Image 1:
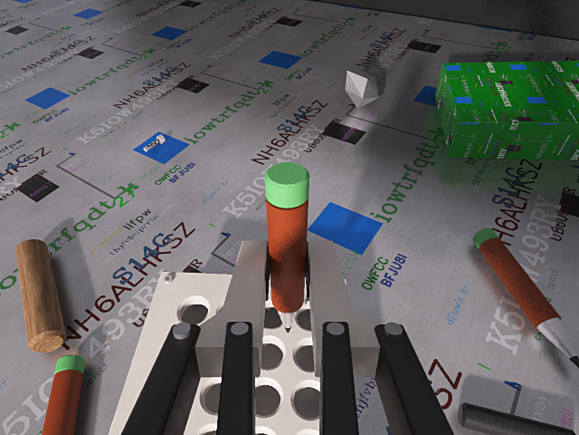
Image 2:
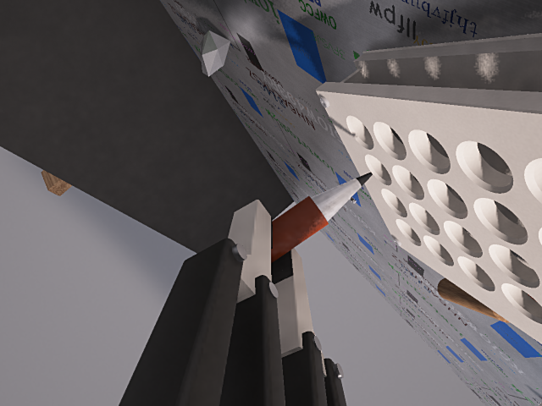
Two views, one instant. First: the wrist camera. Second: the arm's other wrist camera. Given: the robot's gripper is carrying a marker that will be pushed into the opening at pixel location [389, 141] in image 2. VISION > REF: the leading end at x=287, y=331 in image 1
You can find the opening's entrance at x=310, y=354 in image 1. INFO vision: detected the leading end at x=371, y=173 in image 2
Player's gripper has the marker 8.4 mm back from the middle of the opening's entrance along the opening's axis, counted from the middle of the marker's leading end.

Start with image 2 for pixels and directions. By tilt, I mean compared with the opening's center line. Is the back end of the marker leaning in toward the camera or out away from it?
away
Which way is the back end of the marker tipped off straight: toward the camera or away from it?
The back end is tipped away from the camera.
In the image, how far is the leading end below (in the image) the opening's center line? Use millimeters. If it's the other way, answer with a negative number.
+6
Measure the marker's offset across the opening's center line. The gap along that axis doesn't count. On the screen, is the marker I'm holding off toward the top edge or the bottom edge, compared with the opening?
bottom
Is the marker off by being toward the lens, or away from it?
Away from the lens, 12 mm.
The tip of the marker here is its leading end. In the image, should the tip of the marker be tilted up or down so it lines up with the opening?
up
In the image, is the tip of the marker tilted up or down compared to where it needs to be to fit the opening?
down
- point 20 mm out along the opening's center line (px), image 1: x=312, y=335
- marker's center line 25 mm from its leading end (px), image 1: x=287, y=299
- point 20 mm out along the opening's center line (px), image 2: x=345, y=174
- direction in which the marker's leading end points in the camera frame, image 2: [0.82, -0.57, -0.05]
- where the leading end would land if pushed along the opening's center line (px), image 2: x=388, y=160
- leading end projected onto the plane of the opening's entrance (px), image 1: x=287, y=339
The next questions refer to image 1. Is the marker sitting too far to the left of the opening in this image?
Yes
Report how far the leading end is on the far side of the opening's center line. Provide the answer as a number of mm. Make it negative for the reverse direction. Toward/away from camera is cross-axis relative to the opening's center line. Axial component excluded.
+7
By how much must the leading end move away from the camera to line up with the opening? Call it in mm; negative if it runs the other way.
-7
